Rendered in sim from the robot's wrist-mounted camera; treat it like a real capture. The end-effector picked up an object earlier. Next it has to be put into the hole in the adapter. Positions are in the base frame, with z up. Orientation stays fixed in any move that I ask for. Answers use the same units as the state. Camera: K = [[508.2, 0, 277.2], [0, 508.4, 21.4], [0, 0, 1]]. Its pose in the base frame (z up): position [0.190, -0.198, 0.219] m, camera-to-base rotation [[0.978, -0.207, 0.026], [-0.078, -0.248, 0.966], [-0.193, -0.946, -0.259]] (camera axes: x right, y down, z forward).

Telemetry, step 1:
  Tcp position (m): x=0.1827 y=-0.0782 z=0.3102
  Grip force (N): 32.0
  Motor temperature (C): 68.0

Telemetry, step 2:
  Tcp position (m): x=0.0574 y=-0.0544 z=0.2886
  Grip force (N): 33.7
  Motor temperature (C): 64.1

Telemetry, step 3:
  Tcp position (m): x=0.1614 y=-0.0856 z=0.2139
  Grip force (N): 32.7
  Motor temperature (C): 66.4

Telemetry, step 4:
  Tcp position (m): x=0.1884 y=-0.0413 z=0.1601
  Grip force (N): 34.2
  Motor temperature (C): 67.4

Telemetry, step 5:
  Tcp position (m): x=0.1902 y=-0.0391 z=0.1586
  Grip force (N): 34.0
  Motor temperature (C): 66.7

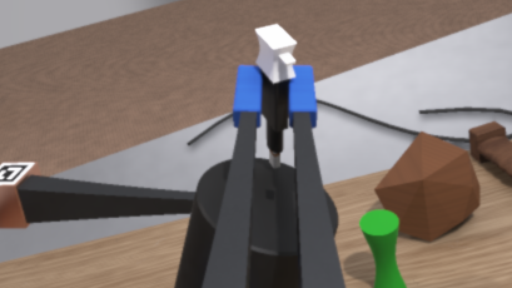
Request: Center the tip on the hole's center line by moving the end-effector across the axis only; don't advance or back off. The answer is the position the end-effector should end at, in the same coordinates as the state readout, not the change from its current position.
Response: x=0.1882 y=-0.0540 z=0.1584
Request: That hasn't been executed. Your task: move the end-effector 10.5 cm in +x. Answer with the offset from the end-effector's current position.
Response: x=0.1050 y=0.0000 z=0.0000
